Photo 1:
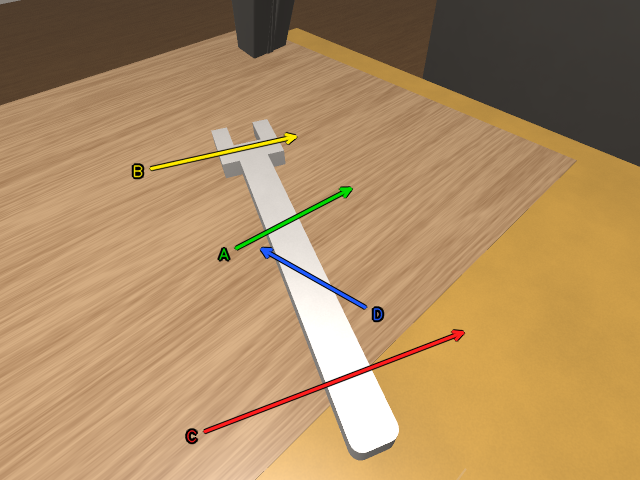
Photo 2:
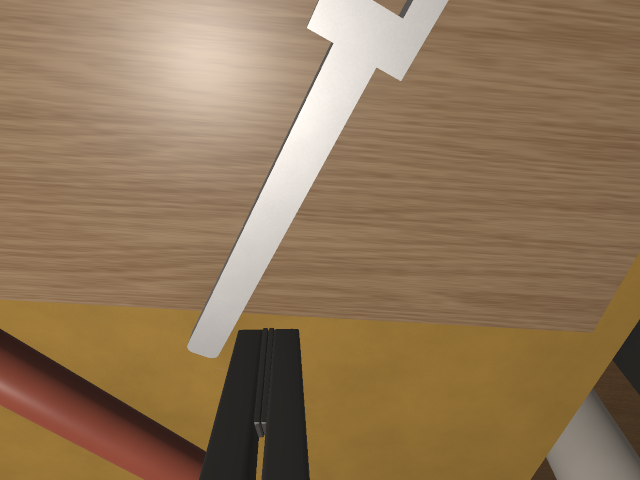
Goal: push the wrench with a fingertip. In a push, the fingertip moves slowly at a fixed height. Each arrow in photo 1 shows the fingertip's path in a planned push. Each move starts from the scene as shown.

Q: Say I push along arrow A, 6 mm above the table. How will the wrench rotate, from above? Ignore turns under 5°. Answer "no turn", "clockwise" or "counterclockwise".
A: counterclockwise

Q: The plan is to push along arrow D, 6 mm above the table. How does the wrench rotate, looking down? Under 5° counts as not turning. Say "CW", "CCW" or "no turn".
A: CW
